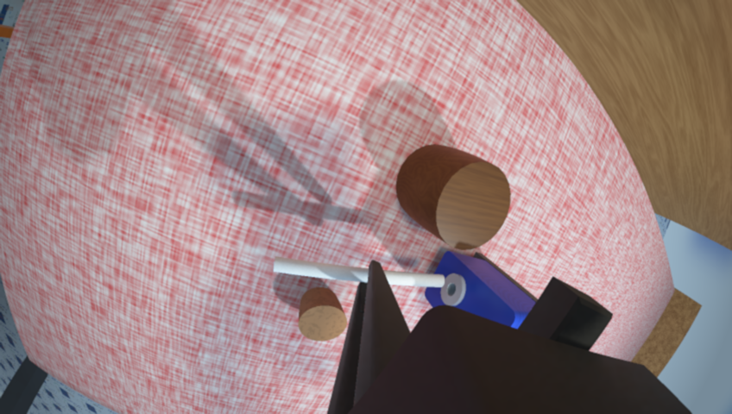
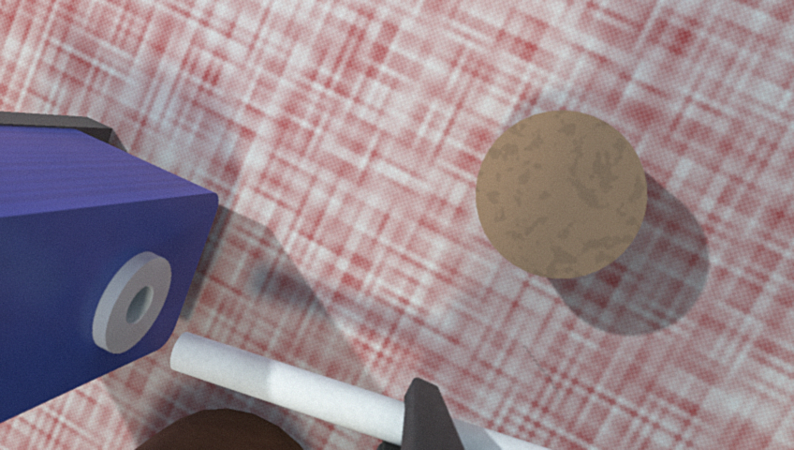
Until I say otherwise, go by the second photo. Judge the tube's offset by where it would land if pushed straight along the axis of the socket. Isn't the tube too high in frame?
No
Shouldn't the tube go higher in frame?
Yes
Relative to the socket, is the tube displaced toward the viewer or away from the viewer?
Away from the viewer
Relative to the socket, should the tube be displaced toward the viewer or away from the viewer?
Toward the viewer
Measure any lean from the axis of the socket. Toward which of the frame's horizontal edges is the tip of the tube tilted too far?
Toward the bottom edge
